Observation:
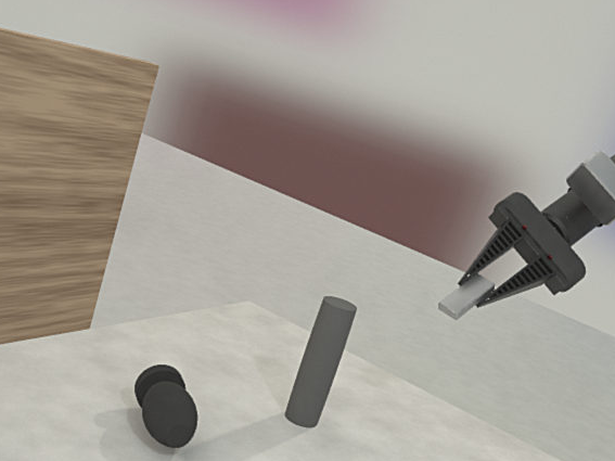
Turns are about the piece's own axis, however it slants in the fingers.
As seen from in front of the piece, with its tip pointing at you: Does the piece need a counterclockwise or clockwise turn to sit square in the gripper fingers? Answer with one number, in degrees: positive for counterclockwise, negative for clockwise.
-28.3

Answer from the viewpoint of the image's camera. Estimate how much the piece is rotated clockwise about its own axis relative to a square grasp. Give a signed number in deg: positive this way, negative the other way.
-28.3

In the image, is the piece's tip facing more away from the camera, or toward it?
Toward
